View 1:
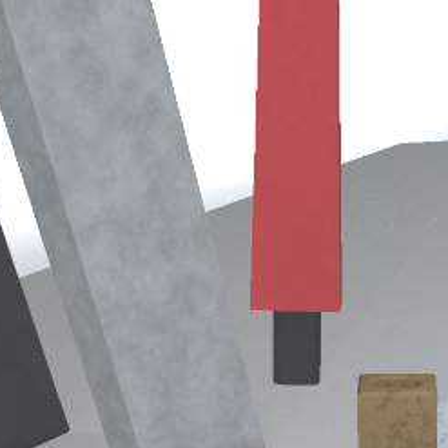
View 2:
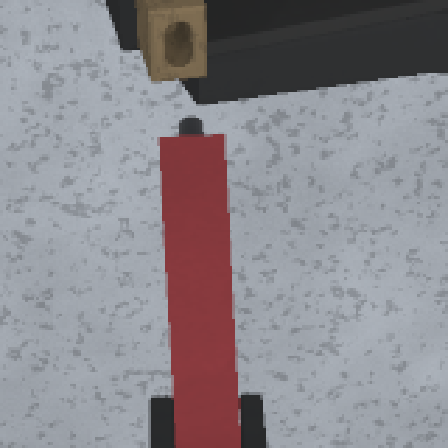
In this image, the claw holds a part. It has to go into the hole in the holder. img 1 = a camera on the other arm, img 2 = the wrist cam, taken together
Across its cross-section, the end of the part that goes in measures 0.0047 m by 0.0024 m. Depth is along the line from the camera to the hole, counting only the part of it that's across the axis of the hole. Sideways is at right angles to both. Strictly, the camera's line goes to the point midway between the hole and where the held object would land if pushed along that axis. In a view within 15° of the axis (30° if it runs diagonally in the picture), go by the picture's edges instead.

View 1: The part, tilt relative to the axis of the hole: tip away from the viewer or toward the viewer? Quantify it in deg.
toward, 9 deg
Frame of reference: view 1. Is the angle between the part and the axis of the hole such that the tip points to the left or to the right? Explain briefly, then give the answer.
Tip at (296, 382)
30 mm back along its center line: (299, 59)
If it were straight, that would be at (280, 59)
The difference has a component of 16.9 px to the right
At about 11.31 px/mm, that's 16.9 / 11.31 = 1.5 mm
Its rear end leans asin(1.5 / 30) = 3° that way, so its tip points to the left
=> left
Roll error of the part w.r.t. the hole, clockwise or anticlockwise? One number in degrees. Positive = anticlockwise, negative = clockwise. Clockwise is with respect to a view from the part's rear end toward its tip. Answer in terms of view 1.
1
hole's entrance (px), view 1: (397, 382)
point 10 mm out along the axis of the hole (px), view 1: (396, 284)
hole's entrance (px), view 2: (179, 46)
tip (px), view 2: (191, 135)
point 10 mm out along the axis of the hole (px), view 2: (200, 97)
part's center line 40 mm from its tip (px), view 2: (205, 401)
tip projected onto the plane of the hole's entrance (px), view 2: (190, 134)
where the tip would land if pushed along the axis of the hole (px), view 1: (296, 386)
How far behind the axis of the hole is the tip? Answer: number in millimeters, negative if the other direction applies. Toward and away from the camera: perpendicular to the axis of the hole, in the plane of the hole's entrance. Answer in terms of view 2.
9.8
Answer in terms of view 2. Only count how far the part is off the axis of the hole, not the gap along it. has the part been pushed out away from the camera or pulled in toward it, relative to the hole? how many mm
pushed out away from the camera, 9.8 mm
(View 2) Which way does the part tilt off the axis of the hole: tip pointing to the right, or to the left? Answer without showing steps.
right
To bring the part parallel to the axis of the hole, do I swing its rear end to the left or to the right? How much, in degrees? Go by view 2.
right, 8 deg
